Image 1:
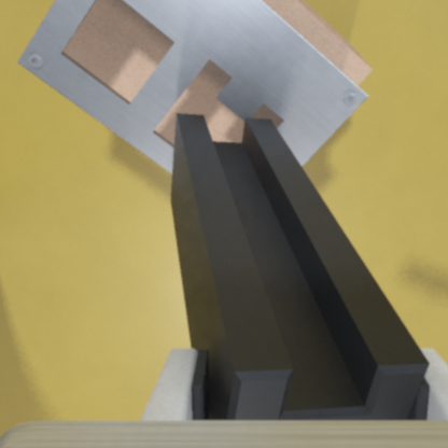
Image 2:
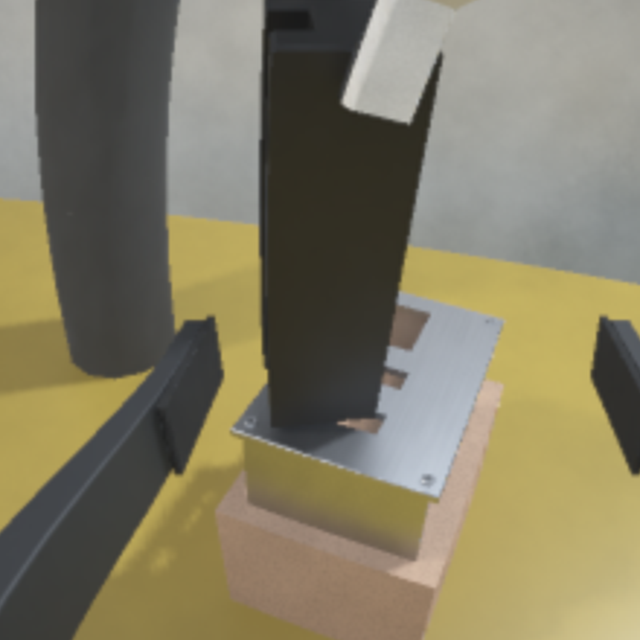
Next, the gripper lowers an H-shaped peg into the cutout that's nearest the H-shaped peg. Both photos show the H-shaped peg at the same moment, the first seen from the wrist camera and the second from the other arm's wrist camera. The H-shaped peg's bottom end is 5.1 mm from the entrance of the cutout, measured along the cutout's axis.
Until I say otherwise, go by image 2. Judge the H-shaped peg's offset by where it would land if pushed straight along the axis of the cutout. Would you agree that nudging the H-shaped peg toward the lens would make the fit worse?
Yes
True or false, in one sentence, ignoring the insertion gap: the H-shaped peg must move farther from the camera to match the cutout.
True, it must move farther from the camera.
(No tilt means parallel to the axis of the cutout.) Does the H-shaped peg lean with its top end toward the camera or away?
toward
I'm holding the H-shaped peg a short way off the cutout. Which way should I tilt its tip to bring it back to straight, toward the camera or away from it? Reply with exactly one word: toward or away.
toward
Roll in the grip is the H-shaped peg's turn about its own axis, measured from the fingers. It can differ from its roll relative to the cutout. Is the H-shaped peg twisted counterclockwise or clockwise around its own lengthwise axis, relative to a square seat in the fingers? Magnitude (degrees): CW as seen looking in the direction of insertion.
Clockwise, 8 deg
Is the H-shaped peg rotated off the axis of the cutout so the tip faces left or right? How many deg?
Left, 1 deg
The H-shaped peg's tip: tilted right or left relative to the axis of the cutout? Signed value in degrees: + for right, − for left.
-1
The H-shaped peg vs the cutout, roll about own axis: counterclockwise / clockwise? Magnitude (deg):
Counterclockwise, 32 deg
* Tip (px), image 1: (219, 159)
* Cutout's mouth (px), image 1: (218, 126)
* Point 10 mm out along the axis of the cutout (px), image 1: (216, 134)
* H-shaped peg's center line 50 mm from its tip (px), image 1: (240, 219)
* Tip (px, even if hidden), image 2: (316, 383)
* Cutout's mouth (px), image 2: (346, 388)
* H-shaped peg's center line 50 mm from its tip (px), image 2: (322, 285)
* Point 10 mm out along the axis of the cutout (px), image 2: (348, 367)
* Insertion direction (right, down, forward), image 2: [-0.11, 0.79, 0.60]
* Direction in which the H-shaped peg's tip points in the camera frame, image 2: [-0.14, 0.66, 0.74]
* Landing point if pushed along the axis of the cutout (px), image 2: (316, 394)
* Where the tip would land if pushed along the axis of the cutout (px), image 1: (219, 154)
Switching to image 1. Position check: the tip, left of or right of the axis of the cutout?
Right
